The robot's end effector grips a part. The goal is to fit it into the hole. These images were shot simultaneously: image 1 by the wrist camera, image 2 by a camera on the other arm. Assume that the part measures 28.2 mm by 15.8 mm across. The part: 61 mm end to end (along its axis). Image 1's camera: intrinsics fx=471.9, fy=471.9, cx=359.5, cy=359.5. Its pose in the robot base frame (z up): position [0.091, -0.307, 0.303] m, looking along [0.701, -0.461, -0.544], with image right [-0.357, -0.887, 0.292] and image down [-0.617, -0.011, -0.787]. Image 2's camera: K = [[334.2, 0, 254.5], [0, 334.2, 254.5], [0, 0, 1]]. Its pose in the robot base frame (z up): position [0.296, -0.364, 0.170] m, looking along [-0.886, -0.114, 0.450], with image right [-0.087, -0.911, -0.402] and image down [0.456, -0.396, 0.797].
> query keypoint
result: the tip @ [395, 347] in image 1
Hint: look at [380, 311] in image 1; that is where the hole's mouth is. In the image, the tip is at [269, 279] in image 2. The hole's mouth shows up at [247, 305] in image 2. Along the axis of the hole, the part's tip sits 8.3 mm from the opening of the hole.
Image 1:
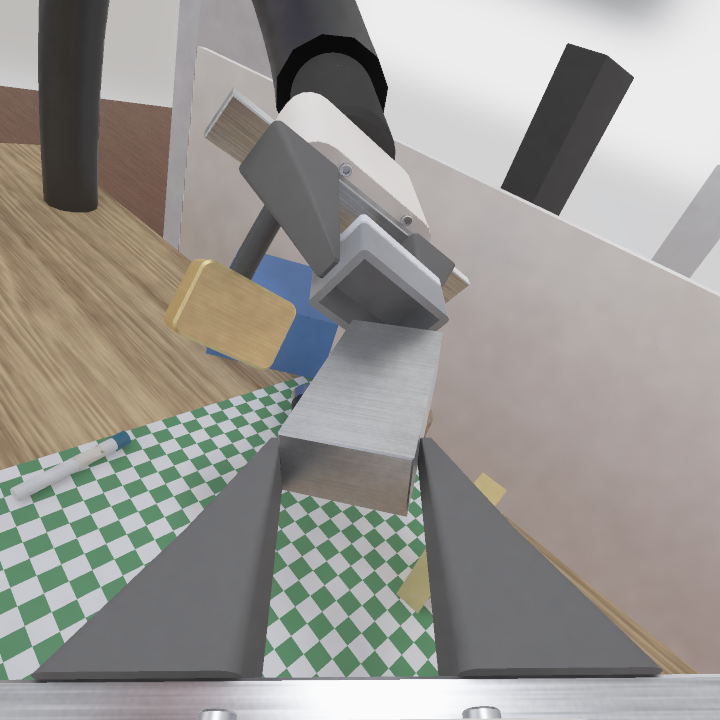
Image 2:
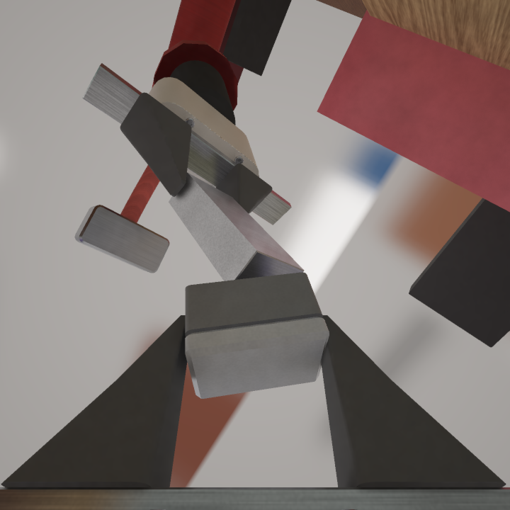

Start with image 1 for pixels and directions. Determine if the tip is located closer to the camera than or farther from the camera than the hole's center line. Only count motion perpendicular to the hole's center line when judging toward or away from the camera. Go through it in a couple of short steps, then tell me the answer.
Image 1: tip at [395, 347], hole at [380, 311]
Image 2: tip at [269, 279], hole at [247, 305]
Let g be the gap along the axis, d the offset away from image 1's camera, and s the offset to the right in image 1
s ≈ 3.8 mm
In image 1 it looks 11.9 mm out along the axis: 0.6 g + 0.8 d - 0.02 s = 11.9
In image 2 it looks 9.3 mm across the axis (right is positive): 0.82 d + 0.58 s = 9.3
Solving: g = 8.4 mm, d = 8.7 mm
Answer: farther

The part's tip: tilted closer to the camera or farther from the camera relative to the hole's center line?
farther

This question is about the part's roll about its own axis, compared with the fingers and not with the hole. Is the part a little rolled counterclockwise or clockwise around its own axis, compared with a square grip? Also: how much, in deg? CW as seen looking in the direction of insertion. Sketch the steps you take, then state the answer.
Across its tip, its midline runs from [352, 341] to [439, 354]
Square in the fingers, that would run from [352, 342] to [439, 353]
So it's rolled about 2° clockwise
Answer: clockwise, 2°

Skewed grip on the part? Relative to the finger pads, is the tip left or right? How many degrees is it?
right, 15°

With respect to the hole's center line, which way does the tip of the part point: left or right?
right

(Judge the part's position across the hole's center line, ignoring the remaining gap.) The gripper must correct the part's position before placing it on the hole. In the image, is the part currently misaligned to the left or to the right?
To the right

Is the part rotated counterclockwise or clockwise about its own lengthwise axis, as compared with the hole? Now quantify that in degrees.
counterclockwise, 42°

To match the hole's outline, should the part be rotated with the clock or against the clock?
with
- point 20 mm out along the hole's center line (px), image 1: [383, 353]
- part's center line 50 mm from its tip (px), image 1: [356, 443]
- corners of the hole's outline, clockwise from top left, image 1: [318, 302], [364, 258], [439, 320], [393, 355]
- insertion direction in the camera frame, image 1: [-0.01, -0.68, 0.73]
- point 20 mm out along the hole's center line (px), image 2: [240, 265]
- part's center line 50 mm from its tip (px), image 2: [211, 210]
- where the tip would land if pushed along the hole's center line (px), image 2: [274, 296]
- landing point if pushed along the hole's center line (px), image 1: [393, 331]
